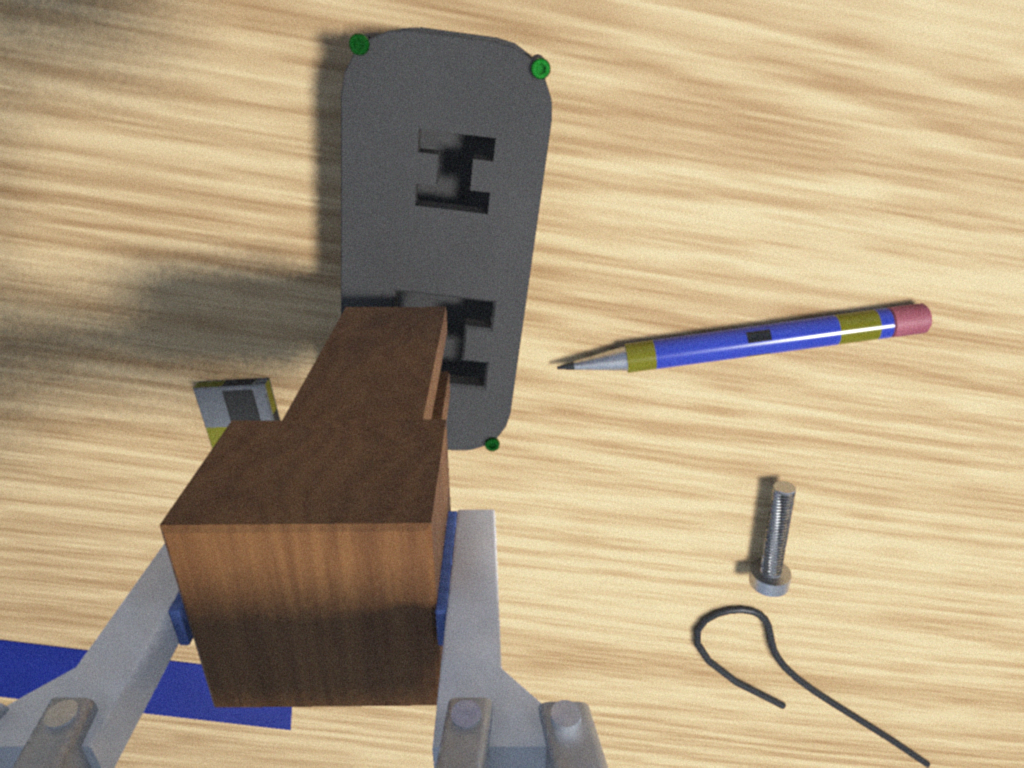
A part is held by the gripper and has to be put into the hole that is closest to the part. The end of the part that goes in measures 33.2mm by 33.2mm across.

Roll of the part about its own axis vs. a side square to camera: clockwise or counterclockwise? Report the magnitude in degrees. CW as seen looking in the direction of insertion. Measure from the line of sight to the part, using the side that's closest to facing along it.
Counterclockwise, 20.1 degrees
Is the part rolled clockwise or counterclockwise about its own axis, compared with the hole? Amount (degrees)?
Counterclockwise, 6.9 degrees
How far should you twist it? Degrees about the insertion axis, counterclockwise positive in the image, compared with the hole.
-6.9
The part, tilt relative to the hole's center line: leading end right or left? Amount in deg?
Left, 0.1 degrees
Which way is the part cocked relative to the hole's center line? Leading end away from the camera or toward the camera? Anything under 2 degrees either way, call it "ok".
ok
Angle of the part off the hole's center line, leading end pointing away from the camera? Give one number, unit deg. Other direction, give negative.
1.3
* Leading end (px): [399, 352]
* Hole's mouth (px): [440, 341]
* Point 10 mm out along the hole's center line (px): [438, 353]
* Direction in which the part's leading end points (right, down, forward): [-0.01, -0.46, 0.89]
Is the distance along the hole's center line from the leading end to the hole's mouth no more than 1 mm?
No
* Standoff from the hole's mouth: 1.20 cm
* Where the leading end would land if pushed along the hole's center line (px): [404, 337]
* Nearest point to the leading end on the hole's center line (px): [437, 356]
